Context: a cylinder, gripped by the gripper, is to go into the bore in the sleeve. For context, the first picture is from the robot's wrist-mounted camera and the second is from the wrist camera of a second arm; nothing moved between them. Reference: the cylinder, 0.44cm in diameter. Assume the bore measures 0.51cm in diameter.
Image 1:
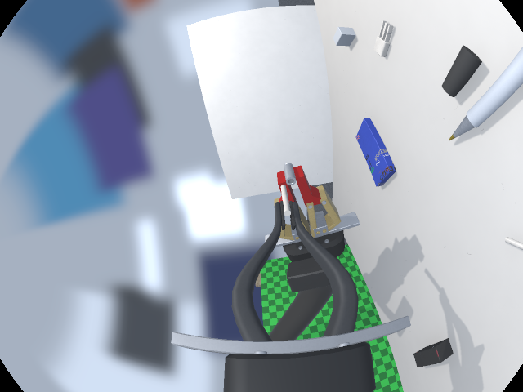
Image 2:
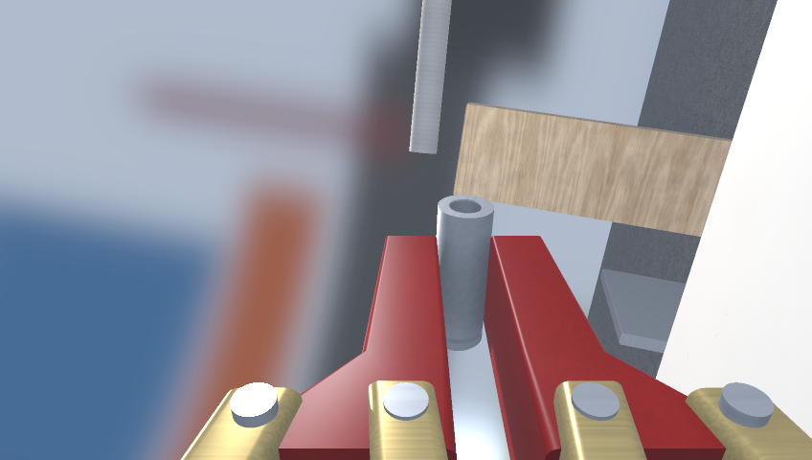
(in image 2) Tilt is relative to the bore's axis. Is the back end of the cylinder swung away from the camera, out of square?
Yes
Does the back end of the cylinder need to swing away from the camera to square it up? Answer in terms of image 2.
No
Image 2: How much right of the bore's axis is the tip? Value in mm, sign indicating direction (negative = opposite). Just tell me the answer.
-7.3
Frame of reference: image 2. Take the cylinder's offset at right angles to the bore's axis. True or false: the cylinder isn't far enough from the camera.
False
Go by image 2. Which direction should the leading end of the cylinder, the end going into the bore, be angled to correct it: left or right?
right
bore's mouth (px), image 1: (291, 181)
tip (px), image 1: (283, 187)
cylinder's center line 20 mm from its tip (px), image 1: (285, 196)
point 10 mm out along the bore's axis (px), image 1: (292, 188)
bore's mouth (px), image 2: (465, 206)
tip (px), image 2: (422, 152)
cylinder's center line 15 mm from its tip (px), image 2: (432, 53)
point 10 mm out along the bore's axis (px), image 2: (470, 146)
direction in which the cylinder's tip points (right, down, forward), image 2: [-0.09, 0.98, 0.19]
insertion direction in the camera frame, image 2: [-0.02, 0.89, 0.45]
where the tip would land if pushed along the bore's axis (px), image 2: (421, 198)
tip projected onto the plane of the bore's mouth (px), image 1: (282, 181)
